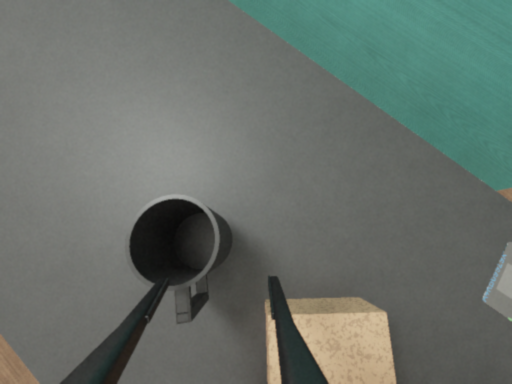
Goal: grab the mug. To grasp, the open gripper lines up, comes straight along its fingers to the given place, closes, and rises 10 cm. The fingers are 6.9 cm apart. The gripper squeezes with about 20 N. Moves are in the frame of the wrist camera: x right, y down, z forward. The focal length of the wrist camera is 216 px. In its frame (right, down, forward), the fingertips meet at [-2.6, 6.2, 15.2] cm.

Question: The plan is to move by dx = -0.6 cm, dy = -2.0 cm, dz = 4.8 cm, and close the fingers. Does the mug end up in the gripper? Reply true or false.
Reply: true

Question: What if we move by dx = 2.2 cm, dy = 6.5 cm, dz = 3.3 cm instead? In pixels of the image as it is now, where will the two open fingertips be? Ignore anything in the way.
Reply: [210, 341] and [291, 338]

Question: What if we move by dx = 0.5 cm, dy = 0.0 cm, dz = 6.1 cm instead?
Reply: [199, 255] and [269, 253]

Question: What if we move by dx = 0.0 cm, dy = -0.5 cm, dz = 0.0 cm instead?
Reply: [169, 273] and [267, 270]

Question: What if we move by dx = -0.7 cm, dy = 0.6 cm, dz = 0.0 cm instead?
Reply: [159, 290] and [258, 287]

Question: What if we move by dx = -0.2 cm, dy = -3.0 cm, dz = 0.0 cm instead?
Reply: [167, 238] and [265, 236]

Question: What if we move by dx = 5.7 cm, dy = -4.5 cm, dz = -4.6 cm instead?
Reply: [247, 226] and [388, 223]

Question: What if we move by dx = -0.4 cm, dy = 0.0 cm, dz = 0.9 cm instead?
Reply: [169, 275] and [261, 273]

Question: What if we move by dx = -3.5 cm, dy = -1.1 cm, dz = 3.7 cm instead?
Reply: [146, 250] and [225, 248]
